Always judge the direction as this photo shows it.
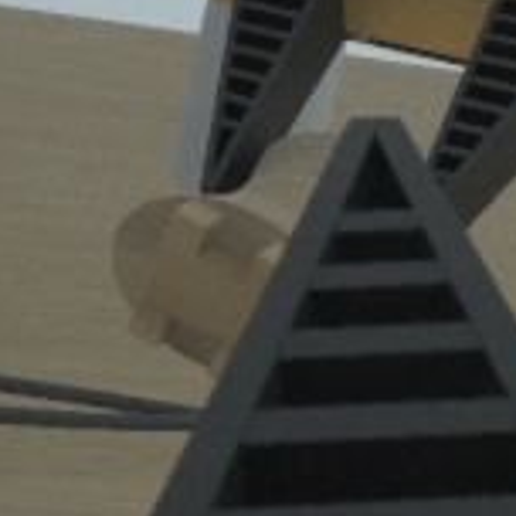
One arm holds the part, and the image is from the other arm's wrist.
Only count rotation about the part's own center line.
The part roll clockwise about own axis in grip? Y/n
yes
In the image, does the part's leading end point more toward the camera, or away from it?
toward
